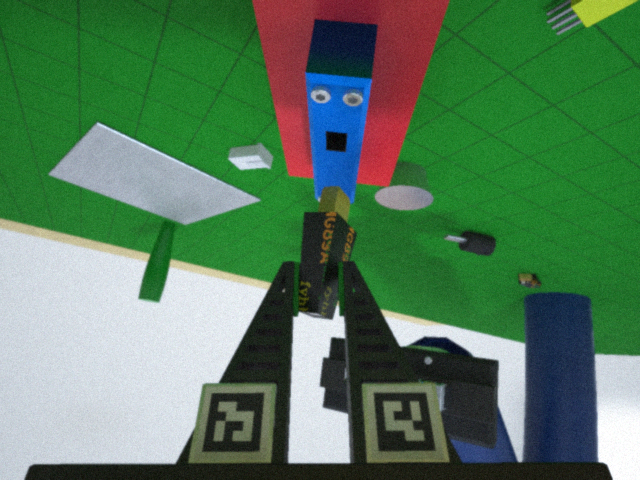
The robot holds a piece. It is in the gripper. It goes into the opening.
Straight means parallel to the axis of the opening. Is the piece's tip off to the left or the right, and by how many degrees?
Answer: The right, 2.4°

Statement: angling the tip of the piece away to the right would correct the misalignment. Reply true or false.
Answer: false

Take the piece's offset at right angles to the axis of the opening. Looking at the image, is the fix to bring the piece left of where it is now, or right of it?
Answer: The fix is to bring it left.

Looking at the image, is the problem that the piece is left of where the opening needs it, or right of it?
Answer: It's right of it.

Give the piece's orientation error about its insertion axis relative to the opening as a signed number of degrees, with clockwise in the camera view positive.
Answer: -24.0°

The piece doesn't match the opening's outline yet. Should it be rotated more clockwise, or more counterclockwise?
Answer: It should be rotated more clockwise.

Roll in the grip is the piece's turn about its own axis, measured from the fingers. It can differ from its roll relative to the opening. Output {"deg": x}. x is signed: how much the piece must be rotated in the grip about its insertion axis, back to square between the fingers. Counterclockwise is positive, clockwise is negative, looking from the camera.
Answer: {"deg": -25.5}

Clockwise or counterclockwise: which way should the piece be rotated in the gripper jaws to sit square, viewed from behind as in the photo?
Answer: Clockwise

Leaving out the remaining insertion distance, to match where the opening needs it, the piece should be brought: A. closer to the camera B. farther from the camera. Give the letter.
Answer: B

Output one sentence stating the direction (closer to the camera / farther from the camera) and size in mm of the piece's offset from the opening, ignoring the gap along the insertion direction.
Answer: The piece is 2.3 mm closer to the camera.

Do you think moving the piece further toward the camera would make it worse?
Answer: Yes
